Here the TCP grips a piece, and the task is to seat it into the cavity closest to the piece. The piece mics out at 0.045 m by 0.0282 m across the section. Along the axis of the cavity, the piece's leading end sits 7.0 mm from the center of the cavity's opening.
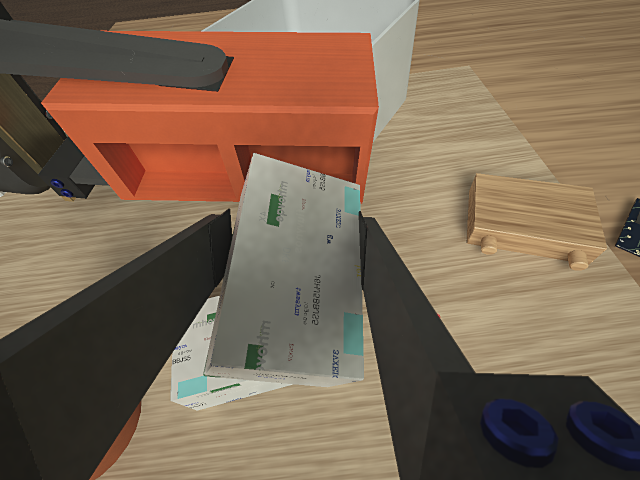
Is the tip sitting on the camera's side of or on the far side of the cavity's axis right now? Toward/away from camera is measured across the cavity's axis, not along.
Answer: far side
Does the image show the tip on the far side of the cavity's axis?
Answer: yes
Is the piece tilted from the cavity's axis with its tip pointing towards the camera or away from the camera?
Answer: towards
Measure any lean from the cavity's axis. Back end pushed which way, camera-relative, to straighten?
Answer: Toward the camera.
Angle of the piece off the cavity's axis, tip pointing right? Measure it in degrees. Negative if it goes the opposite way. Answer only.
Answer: 1
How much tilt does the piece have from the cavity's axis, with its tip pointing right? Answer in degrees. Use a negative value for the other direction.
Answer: 1
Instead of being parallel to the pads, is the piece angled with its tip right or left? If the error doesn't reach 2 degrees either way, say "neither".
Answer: neither
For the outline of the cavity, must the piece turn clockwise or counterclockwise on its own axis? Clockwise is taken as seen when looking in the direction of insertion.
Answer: counterclockwise
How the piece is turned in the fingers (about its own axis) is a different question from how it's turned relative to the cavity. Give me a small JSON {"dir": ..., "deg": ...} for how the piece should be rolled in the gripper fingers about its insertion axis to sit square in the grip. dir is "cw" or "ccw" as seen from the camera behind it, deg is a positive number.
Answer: {"dir": "ccw", "deg": 22}
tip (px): [298, 189]
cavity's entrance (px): [299, 175]
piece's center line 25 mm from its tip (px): [293, 238]
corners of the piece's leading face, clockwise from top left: [254, 153], [358, 184], [332, 217], [242, 193]
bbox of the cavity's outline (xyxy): [233, 144, 360, 200]
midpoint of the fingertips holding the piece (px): [294, 237]
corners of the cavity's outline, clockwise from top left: [233, 144], [360, 146], [353, 200], [249, 198]
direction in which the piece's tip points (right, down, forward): [0.04, -0.87, 0.50]
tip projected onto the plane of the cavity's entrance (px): [299, 177]
